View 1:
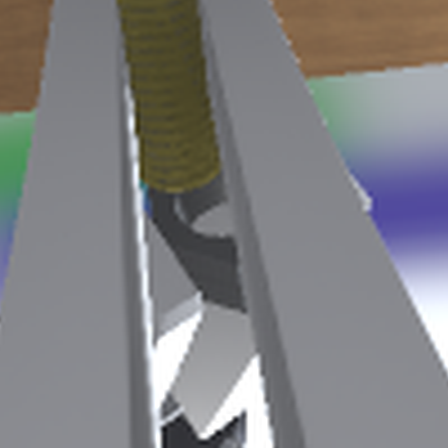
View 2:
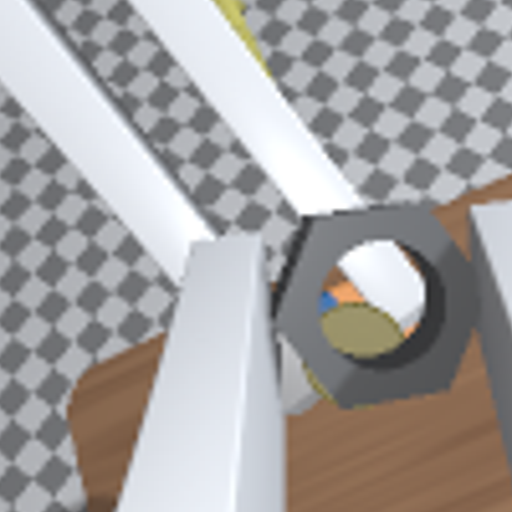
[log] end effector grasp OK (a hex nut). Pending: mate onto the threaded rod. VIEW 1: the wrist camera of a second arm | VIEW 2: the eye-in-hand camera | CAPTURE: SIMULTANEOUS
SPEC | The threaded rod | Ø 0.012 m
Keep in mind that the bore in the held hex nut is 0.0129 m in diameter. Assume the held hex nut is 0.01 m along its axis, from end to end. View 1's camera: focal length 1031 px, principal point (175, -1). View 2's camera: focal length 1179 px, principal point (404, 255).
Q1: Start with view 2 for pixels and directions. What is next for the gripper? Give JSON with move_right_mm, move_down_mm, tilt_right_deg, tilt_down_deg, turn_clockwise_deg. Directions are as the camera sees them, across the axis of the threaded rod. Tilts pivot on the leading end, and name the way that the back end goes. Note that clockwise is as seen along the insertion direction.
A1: {"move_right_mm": -1.3, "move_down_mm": 6.5, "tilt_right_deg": -10, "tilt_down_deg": -6, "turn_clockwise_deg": 0}
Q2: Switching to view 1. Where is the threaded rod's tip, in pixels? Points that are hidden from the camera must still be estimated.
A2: (179, 164)
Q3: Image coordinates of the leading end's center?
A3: (223, 193)
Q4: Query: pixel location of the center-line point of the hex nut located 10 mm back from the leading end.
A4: (233, 240)
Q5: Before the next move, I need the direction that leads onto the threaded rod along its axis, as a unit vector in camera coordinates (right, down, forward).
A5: [-0.11, -0.87, -0.49]
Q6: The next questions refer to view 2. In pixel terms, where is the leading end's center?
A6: (366, 296)
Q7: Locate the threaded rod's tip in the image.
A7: (354, 355)
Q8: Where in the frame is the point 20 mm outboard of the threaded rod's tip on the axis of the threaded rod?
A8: (350, 364)
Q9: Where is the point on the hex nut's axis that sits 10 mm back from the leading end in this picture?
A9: (383, 305)
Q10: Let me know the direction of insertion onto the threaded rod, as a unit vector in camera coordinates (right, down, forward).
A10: [-0.03, 0.04, 1.00]
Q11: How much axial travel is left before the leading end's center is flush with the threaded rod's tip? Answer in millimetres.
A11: 2 mm
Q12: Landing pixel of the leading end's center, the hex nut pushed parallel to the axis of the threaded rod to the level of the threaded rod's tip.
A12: (366, 296)
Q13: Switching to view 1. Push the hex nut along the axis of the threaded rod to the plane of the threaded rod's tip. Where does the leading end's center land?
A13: (222, 180)
